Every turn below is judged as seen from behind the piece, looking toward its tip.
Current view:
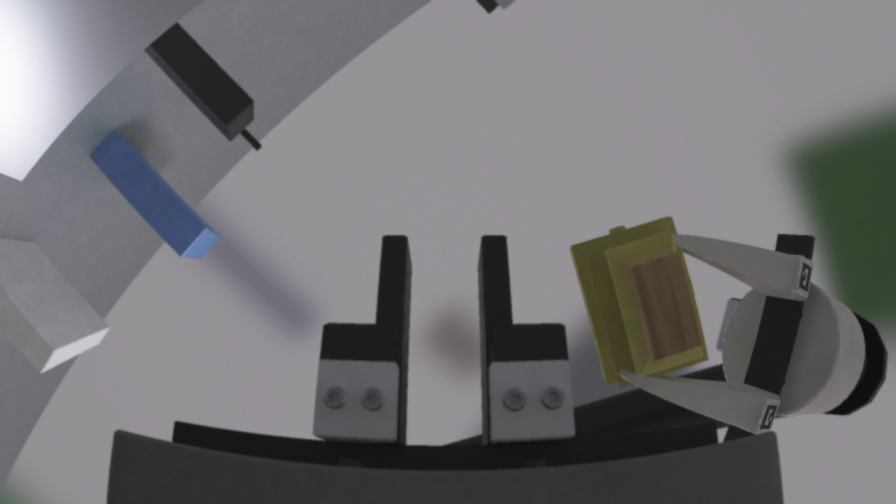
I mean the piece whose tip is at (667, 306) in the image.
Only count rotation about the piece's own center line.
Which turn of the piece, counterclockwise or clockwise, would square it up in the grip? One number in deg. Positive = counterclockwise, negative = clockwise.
31
